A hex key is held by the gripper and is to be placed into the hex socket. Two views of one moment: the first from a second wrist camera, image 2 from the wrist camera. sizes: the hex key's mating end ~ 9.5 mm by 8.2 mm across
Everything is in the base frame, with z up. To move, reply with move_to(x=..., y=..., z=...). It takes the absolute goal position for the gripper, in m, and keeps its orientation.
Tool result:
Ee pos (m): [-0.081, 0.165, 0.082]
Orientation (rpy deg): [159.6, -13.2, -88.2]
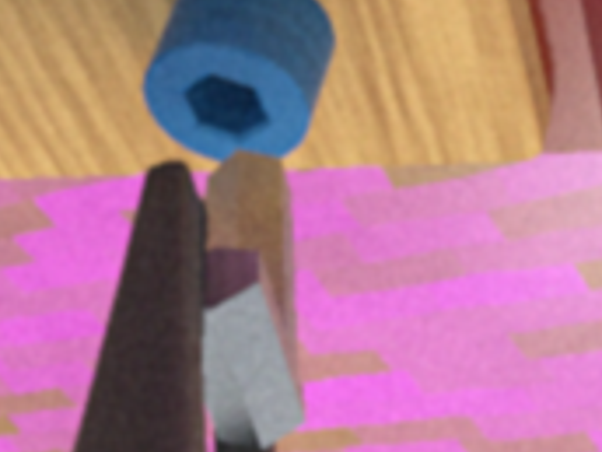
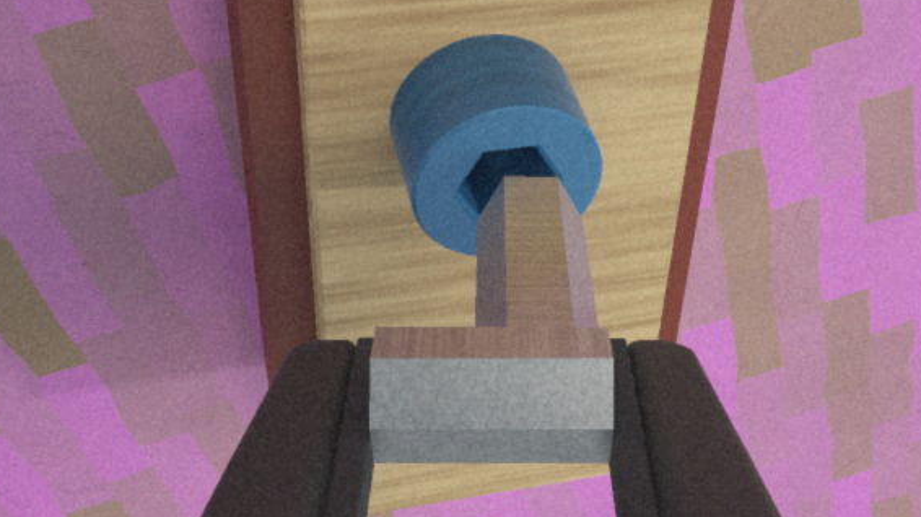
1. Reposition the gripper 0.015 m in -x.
move_to(x=-0.096, y=0.165, z=0.082)
